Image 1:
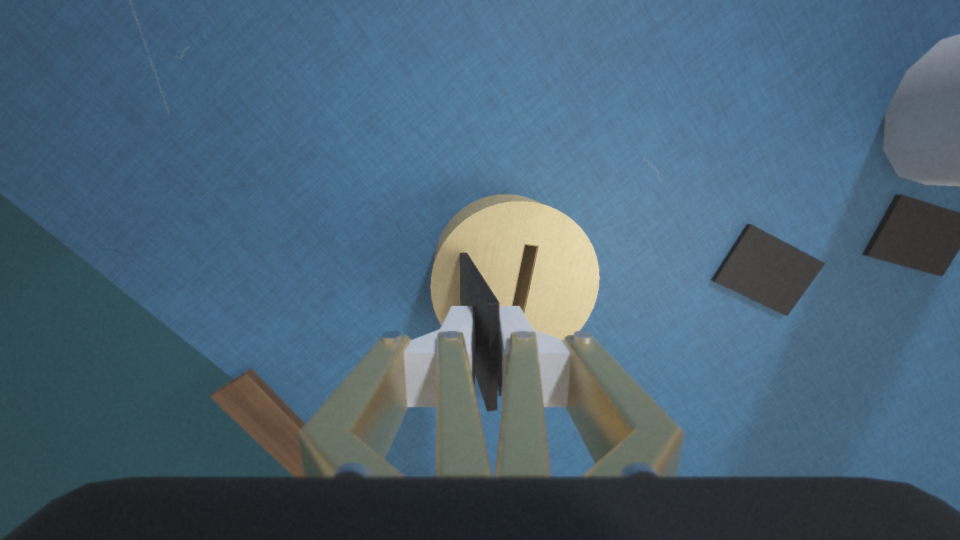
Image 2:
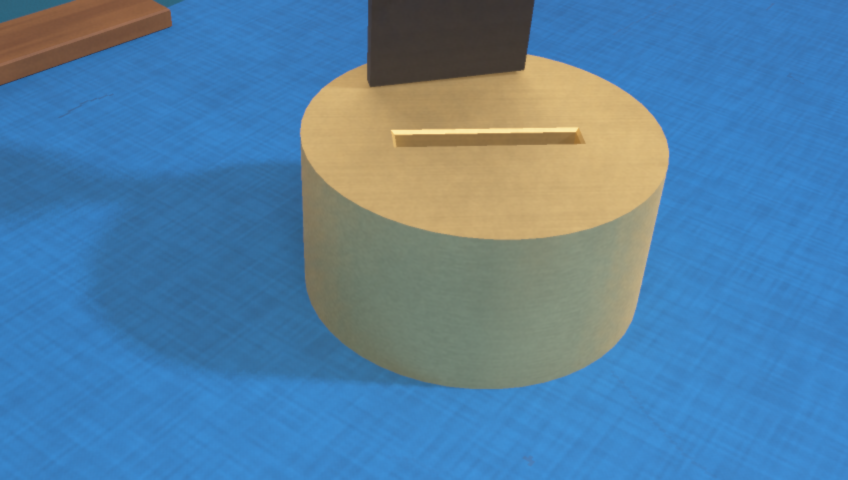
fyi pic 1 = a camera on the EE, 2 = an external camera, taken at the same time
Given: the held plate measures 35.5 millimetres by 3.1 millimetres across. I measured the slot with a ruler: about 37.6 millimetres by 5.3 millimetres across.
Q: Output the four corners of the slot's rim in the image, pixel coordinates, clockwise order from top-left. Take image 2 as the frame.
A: [394, 131], [576, 129], [582, 142], [396, 145]

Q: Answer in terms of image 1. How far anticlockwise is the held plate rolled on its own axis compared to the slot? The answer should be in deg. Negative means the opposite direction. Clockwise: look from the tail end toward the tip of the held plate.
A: 9

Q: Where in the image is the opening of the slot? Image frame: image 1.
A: [522, 287]

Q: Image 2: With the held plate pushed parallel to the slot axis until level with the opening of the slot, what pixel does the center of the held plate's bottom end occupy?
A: [446, 78]

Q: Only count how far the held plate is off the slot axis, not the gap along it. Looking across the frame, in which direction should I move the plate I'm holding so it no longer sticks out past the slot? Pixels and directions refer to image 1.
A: To the right.

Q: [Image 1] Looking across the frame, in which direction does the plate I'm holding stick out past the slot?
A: To the left.

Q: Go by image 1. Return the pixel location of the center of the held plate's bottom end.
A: [463, 292]

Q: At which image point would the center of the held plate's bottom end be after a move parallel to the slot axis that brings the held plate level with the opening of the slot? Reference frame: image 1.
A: [463, 291]

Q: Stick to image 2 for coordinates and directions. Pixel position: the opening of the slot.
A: [488, 137]

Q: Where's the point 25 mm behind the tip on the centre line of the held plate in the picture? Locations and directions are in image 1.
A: [474, 316]

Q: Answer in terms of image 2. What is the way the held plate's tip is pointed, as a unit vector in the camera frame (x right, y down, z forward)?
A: [-0.05, 0.72, 0.69]

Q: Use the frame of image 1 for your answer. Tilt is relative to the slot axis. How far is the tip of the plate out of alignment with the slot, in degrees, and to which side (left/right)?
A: 6 degrees, left

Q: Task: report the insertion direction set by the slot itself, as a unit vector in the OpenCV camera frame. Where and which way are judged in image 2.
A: [-0.04, 0.80, 0.60]

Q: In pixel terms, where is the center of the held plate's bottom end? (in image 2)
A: [446, 75]

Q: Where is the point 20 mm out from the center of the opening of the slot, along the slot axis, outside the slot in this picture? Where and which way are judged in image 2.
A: [497, 46]

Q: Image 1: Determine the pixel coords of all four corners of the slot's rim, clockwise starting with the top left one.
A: [525, 245], [537, 247], [520, 327], [508, 325]

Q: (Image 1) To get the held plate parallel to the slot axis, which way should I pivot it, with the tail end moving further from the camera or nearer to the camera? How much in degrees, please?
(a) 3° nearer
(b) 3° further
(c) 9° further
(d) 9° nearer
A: a

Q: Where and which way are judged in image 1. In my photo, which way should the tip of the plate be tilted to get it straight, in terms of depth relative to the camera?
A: Away from the camera

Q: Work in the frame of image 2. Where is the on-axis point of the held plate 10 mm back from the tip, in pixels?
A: [449, 36]

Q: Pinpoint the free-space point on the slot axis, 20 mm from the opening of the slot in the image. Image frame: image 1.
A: [532, 304]

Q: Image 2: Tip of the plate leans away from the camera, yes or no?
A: Yes

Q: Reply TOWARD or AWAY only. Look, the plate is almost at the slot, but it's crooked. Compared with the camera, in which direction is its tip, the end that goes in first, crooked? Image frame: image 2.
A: AWAY
